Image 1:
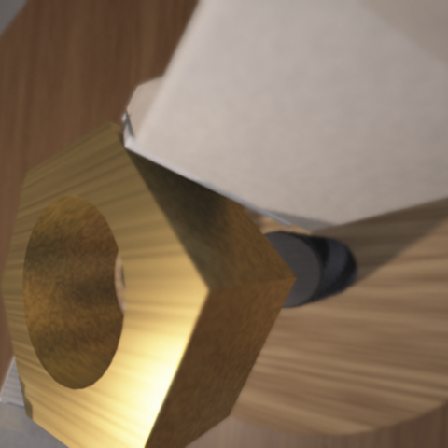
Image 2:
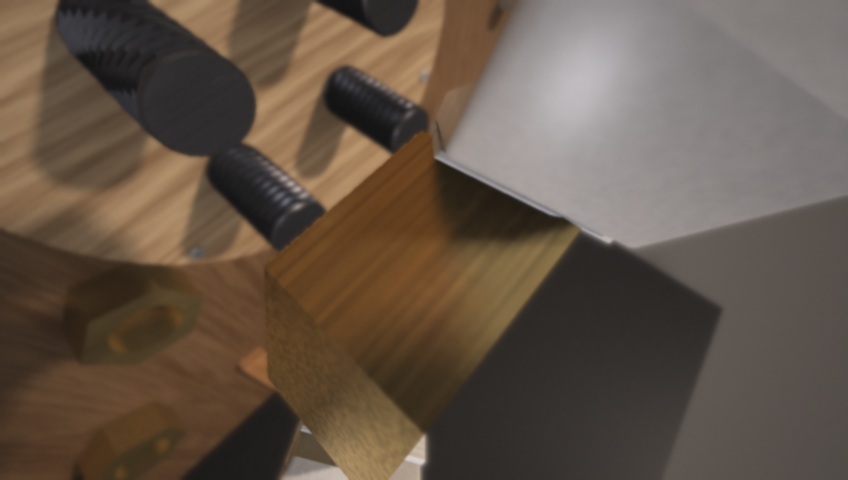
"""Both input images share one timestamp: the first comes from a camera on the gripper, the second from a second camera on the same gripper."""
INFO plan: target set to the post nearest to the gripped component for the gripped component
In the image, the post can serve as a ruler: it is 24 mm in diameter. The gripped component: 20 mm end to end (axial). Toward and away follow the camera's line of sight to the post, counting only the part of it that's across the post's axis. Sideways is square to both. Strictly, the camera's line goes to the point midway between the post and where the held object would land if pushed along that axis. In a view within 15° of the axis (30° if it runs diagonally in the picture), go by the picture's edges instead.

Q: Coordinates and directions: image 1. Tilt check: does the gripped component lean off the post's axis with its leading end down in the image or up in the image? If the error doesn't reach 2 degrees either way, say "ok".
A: ok

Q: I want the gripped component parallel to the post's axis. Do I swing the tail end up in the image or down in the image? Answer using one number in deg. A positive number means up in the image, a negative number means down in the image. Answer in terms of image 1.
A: 0

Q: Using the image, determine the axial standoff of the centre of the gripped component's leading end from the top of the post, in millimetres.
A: 54 mm

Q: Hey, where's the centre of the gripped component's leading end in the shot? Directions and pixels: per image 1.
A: (160, 279)

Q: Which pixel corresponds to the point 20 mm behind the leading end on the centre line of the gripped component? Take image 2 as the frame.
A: (483, 350)

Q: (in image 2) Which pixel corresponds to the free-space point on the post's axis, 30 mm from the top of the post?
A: (290, 182)

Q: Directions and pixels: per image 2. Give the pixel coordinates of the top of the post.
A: (206, 110)

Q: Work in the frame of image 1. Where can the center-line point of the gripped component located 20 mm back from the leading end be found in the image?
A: (64, 287)

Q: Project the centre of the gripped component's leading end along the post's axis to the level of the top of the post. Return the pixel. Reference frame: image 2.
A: (204, 110)

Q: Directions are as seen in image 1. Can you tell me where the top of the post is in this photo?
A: (277, 269)

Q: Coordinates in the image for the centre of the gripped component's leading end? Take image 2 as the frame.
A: (381, 262)

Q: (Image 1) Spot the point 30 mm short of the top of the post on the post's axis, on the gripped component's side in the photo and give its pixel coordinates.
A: (227, 273)

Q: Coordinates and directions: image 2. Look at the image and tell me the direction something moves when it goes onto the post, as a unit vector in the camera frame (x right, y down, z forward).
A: [-0.74, -0.58, 0.34]

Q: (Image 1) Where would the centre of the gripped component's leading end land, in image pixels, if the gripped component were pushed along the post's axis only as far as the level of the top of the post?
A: (278, 269)

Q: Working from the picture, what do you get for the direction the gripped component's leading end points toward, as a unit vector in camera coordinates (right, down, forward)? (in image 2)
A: [-0.75, -0.57, 0.34]

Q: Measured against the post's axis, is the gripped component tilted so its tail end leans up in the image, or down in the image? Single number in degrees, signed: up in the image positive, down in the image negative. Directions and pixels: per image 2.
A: 0
